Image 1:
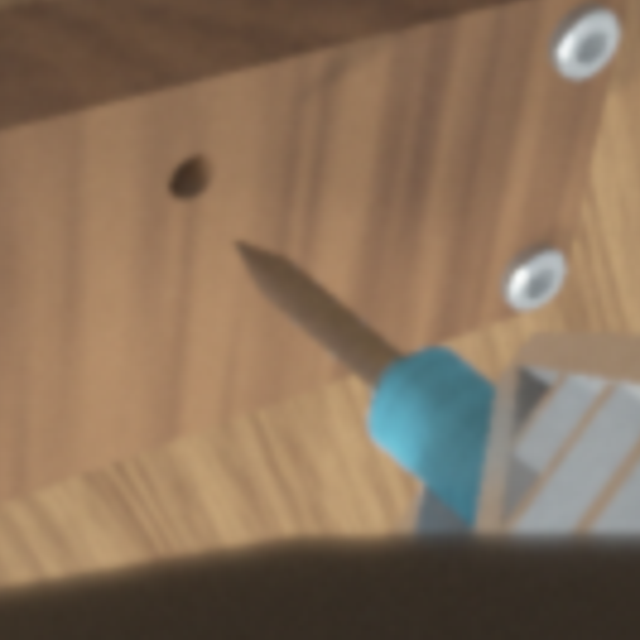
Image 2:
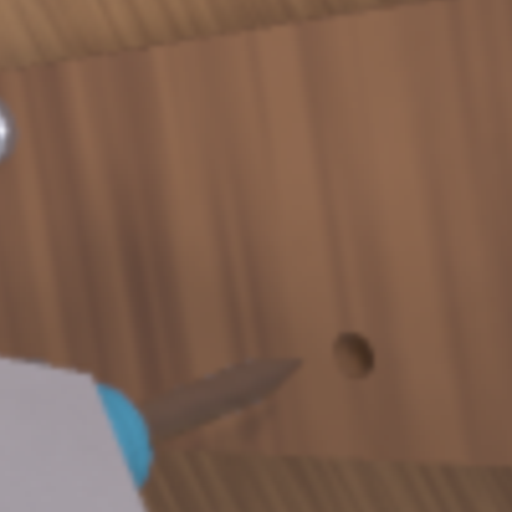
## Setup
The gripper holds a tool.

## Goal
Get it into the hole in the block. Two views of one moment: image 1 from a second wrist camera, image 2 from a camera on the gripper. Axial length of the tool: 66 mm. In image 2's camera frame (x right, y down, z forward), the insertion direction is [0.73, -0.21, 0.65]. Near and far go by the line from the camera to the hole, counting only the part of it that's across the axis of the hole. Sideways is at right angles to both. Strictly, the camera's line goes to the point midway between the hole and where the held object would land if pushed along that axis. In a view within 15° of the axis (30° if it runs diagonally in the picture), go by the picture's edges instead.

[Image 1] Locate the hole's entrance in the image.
[192, 177]

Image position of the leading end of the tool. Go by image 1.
[236, 242]

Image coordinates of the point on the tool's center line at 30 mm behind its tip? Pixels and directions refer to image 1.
[484, 455]

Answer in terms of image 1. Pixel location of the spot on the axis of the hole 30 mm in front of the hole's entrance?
[412, 395]

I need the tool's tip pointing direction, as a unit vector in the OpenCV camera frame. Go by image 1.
[-0.66, -0.52, 0.54]

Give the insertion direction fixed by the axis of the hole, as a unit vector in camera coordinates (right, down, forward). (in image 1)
[-0.62, -0.56, 0.55]

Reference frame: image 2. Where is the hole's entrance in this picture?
[353, 355]

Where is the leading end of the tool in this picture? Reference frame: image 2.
[300, 361]

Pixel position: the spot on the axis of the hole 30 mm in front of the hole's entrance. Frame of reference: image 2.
[112, 448]

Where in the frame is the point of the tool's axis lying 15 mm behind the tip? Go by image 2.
[175, 412]

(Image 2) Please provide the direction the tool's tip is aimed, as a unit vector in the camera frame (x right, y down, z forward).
[0.75, -0.25, 0.61]

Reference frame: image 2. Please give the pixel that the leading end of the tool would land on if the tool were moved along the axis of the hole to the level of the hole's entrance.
[355, 340]

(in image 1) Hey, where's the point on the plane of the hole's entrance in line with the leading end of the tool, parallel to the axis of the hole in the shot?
[186, 192]

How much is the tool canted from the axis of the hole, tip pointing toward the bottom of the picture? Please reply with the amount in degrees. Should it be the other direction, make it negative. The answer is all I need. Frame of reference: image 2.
-1

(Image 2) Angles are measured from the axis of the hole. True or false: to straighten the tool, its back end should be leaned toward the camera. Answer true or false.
true

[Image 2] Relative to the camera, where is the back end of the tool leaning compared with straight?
Away from the camera

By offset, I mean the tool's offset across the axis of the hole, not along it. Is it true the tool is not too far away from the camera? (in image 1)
No

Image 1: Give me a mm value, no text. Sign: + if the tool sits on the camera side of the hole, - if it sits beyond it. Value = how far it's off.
-0.7
